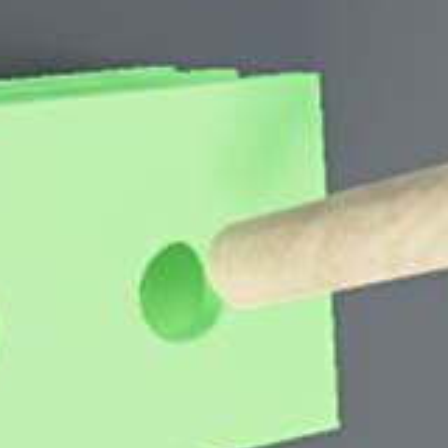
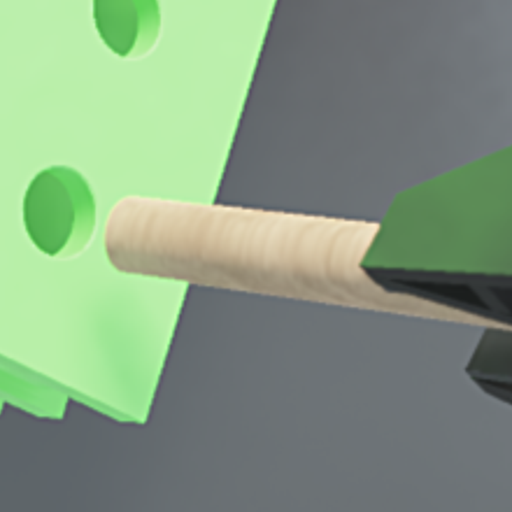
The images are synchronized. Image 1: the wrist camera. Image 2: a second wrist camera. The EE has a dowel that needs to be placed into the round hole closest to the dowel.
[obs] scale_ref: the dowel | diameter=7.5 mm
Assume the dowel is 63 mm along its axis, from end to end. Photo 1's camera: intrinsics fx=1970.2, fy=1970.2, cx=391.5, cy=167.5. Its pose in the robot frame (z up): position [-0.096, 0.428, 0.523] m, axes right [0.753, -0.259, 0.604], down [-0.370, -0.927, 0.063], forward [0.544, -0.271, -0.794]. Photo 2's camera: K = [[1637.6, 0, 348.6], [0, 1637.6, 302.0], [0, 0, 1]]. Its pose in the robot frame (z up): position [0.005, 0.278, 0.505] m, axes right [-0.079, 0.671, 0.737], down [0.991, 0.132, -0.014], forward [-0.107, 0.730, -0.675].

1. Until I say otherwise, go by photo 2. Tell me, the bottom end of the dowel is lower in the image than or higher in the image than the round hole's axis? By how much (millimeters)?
lower, 2.7 mm
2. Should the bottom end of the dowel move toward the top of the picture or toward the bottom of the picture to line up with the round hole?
up
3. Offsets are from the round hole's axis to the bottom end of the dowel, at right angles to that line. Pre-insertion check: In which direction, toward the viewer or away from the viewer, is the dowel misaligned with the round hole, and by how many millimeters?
Away from the viewer, 2.0 mm
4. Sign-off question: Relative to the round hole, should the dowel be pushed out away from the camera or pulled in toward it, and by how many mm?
In toward the camera, 2.0 mm
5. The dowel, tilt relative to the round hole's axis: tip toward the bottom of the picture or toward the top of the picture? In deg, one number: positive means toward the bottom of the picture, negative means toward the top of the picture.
-9
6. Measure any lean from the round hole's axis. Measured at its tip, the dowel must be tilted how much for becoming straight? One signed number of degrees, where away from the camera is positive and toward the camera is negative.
+10°
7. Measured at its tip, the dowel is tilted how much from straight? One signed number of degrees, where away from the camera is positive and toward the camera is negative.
-10°
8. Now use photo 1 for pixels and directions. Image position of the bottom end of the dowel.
[243, 263]
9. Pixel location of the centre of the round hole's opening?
[184, 290]
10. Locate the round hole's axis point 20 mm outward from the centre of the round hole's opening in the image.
[315, 319]
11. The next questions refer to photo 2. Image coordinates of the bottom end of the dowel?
[129, 235]
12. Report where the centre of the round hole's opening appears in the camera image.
[61, 212]
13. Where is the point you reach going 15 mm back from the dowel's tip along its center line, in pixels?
[256, 251]
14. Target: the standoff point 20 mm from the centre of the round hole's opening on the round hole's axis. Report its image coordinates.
[198, 201]
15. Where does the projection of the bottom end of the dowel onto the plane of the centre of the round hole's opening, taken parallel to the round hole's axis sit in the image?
[79, 238]
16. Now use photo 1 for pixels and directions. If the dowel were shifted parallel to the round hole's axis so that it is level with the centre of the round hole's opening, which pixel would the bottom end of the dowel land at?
[196, 255]
